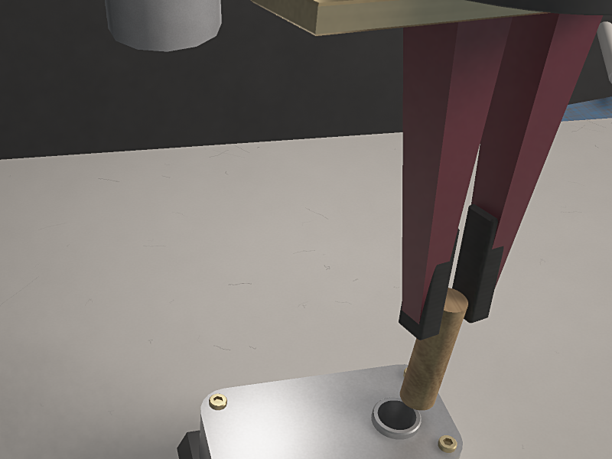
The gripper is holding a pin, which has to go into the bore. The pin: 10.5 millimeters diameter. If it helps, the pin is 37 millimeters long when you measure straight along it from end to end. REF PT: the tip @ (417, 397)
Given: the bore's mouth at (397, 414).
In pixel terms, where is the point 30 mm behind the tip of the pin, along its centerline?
(442, 319)

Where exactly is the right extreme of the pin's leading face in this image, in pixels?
(434, 402)

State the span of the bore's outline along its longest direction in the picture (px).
39 px

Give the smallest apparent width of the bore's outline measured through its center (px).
29 px

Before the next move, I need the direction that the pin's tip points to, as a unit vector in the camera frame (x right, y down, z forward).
[-0.15, 0.81, 0.57]

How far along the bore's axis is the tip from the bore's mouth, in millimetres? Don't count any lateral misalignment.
3 mm

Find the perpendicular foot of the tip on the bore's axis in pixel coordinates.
(398, 407)

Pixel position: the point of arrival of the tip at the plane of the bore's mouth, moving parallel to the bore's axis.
(415, 404)

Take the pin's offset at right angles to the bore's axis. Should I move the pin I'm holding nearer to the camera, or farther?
I should move it nearer.

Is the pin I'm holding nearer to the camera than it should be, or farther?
It's farther than it should be.

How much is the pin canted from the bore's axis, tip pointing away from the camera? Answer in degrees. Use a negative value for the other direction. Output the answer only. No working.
-2

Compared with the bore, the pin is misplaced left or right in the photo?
Right

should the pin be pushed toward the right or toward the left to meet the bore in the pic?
toward the left

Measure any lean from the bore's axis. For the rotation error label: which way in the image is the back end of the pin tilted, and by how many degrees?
Right, 3°

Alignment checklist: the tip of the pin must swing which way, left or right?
right
